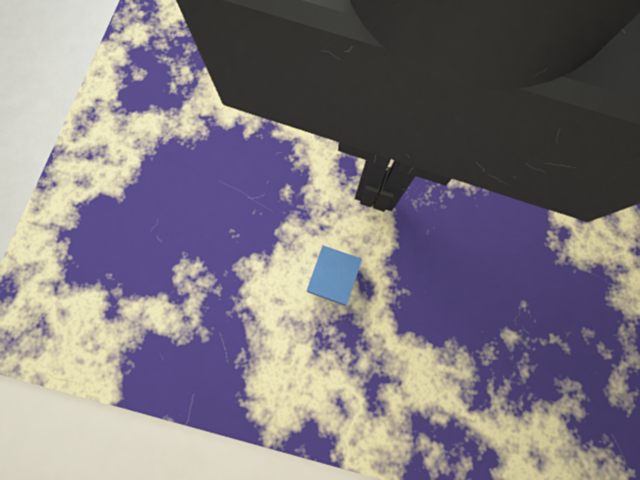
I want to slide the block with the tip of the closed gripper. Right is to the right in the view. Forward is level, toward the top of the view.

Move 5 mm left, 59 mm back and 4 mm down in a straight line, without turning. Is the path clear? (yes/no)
no
